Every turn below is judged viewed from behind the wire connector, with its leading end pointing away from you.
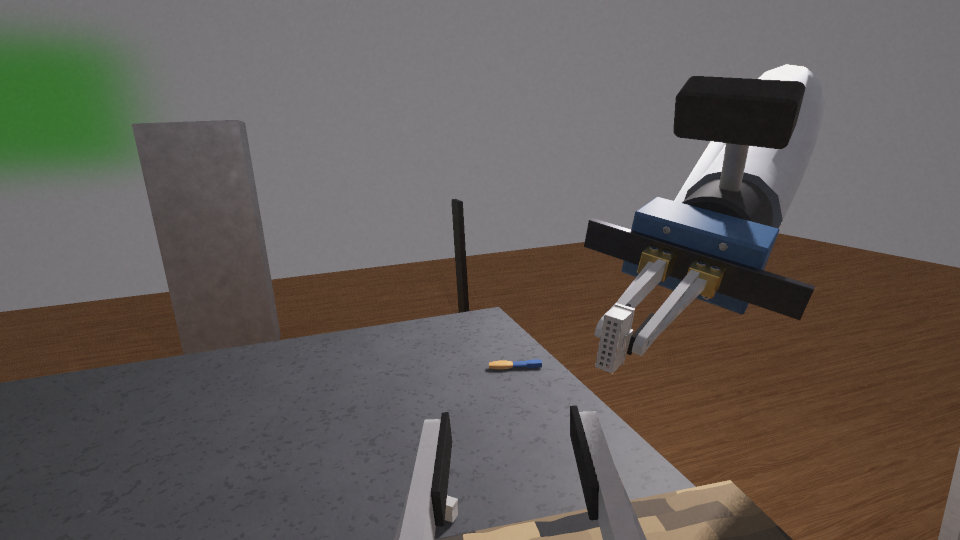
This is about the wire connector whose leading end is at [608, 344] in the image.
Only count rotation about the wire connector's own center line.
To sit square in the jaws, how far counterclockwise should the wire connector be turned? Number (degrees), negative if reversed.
4
